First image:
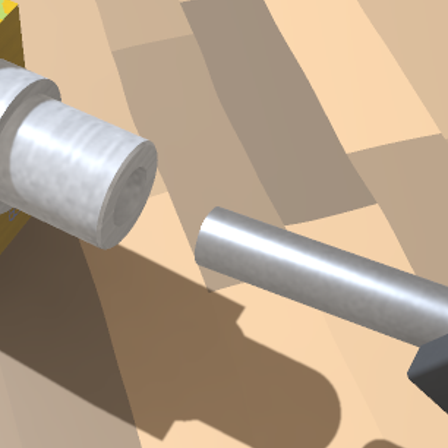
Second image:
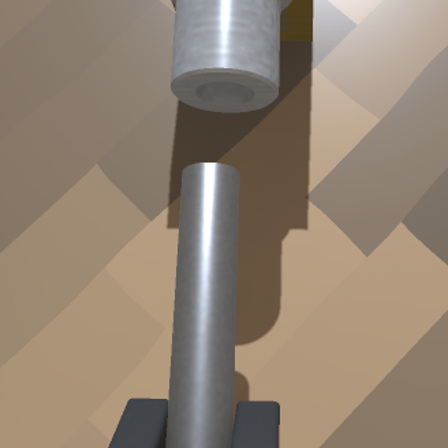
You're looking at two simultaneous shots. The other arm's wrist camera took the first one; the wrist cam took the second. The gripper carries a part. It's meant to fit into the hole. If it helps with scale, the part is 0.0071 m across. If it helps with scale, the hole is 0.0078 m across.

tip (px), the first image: [208, 235]
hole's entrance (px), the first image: [130, 196]
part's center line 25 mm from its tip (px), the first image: [418, 311]
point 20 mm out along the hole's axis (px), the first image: [282, 265]
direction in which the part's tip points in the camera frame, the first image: [-0.87, -0.30, 0.38]
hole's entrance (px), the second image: [224, 93]
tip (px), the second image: [211, 173]
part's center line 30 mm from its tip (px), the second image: [199, 431]
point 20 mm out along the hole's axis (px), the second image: [218, 245]
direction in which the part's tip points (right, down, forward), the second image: [0.00, -0.93, 0.37]
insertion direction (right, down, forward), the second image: [0.01, -0.96, 0.27]
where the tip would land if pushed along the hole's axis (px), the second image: [215, 90]
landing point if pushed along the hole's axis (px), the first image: [125, 197]
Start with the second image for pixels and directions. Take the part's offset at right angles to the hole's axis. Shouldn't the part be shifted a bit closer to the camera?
No
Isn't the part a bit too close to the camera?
Yes
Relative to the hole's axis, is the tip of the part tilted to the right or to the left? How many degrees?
0°
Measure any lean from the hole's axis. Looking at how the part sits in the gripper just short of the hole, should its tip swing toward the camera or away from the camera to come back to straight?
Its tip should swing 6° toward the camera.
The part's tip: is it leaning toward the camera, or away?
away
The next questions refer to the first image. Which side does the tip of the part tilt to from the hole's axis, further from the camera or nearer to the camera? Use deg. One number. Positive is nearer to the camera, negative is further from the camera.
-4
